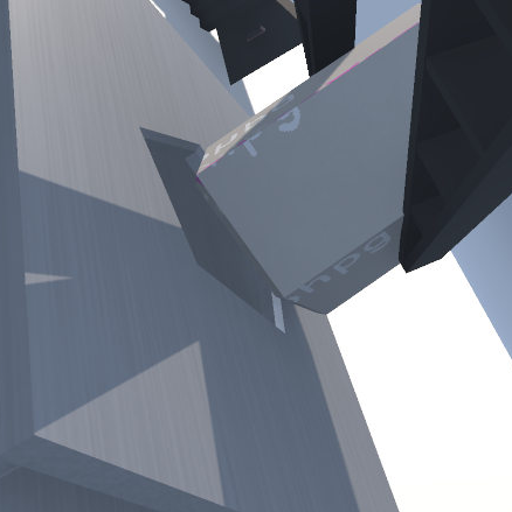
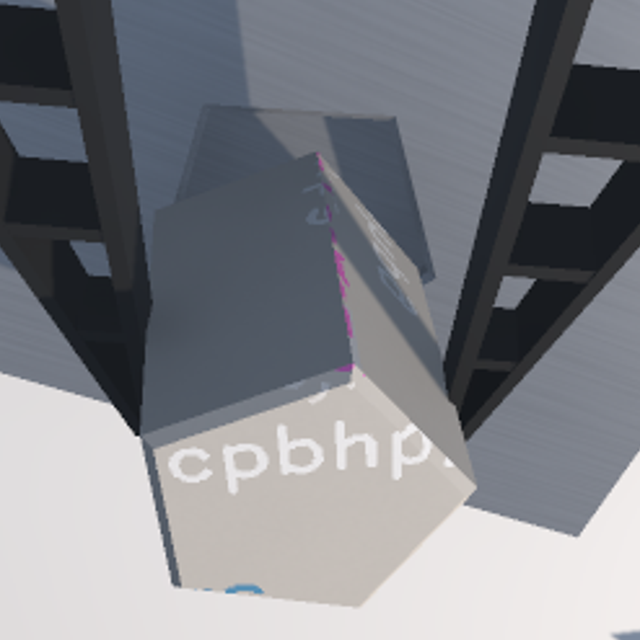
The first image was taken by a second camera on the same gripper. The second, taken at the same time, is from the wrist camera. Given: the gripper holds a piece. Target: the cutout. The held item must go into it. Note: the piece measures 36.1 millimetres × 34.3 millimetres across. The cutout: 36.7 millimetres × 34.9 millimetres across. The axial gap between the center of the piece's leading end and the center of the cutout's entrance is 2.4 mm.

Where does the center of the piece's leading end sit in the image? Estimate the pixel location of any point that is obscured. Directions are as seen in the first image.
(254, 237)
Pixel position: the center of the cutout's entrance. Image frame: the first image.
(222, 224)
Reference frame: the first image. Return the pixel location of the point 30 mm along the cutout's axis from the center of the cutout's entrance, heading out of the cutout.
(381, 131)
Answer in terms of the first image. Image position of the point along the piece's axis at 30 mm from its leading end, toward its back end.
(401, 136)
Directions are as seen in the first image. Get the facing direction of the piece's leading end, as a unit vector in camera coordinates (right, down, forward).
[-0.82, 0.57, -0.03]
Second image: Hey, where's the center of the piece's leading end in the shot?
(280, 273)
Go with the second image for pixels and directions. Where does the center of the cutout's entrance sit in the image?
(298, 230)
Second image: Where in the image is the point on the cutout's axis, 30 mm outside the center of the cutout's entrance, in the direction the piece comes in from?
(288, 353)
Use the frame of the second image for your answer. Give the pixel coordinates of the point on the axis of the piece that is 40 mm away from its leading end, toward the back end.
(299, 465)
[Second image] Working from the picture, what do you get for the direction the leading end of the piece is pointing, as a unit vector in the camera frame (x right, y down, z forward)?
[-0.14, -0.69, 0.71]
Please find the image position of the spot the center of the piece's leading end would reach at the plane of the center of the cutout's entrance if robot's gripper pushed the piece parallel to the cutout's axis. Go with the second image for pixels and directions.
(280, 264)
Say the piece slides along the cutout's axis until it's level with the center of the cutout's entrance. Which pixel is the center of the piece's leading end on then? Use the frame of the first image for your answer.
(242, 244)
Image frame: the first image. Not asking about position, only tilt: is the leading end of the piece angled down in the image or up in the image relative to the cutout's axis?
down
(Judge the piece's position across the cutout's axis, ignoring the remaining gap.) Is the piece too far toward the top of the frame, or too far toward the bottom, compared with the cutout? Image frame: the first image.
Too far toward the bottom
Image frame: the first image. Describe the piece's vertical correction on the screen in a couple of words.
Move it up
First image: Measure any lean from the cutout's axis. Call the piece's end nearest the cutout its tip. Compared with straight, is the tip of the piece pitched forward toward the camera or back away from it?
The tip is pitched forward toward the camera.
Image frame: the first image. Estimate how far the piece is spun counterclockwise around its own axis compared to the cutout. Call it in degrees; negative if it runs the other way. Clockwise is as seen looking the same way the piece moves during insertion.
22
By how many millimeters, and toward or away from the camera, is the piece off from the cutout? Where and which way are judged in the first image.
4 mm away from the camera.
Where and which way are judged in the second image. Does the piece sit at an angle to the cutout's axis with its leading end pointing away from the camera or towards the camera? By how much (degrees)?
towards, 1°
